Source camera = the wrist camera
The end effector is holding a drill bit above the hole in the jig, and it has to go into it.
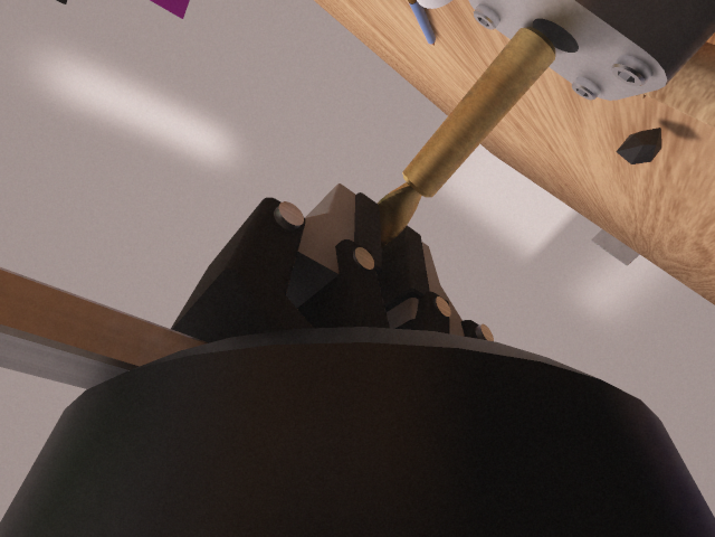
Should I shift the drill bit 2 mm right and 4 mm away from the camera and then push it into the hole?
Not yet. That move goes the wrong way. Tilt the drill bit's back end 5° right, pivoting on its leading end. Move the drill bit 2 mm right and 4 mm towards the camera. Then guide it straight in.
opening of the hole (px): (555, 36)
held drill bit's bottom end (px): (540, 40)
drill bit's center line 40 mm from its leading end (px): (398, 206)
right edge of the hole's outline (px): (577, 51)
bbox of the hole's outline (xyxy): [532, 18, 578, 52]
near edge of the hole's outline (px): (562, 27)
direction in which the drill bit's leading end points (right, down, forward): [0.60, -0.69, -0.40]
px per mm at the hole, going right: 5.9

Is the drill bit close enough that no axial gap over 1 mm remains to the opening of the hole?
yes
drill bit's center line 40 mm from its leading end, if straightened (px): (409, 216)
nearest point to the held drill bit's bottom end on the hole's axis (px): (553, 38)
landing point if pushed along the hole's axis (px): (542, 38)
